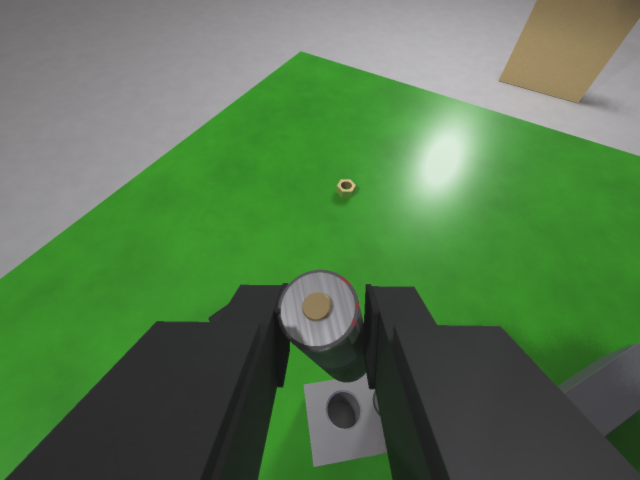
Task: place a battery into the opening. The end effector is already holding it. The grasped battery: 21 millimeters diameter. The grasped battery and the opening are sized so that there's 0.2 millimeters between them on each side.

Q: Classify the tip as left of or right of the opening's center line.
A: left

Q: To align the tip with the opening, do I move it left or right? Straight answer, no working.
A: right

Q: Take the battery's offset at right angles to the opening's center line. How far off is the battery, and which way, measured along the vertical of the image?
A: 8.4 mm toward the top

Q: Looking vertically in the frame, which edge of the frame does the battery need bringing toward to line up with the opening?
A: The bottom edge

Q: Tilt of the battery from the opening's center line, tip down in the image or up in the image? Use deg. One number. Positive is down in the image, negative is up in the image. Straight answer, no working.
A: -5.7

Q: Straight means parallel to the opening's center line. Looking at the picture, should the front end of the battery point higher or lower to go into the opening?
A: lower

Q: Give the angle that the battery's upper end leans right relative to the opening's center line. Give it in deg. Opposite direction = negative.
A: -11.0

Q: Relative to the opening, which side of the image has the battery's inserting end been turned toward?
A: Right
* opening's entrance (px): (343, 409)
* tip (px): (346, 356)
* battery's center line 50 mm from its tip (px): (329, 327)

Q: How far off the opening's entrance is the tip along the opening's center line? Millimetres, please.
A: Hard to tell from nearly end-on: probably 82 to 107 mm. A look from the side would help.
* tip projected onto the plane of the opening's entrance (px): (335, 395)
